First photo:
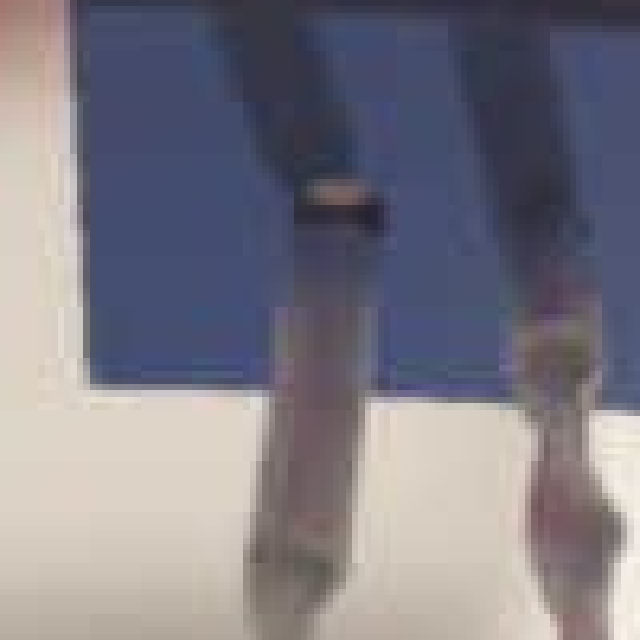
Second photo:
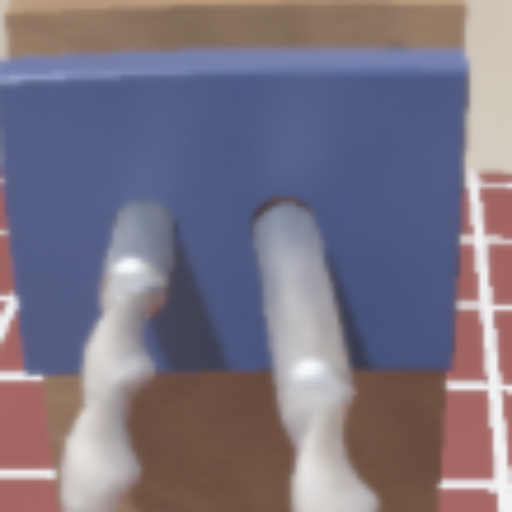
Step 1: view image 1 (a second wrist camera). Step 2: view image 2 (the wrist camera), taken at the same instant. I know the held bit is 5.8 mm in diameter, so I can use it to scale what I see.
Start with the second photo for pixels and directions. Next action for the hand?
Tilt the held bit's tail end 4 deg left, pivoting on its leading end. Move the held bit 0.07 cm to the far side. Then push it straight in.

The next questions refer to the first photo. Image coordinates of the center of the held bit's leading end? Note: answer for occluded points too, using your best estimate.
[335, 249]

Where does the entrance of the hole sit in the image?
[339, 219]

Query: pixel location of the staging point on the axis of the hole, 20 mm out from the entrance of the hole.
[341, 422]

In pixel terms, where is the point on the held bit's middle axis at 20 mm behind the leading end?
[310, 454]

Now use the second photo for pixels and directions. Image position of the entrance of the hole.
[283, 226]

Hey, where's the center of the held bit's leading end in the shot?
[286, 230]

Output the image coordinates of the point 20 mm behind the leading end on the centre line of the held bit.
[305, 334]

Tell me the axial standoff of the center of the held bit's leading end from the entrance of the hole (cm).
0.24

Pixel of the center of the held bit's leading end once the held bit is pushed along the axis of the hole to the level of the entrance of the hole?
[286, 219]

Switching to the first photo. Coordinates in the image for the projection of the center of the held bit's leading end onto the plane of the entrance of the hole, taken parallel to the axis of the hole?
[335, 228]
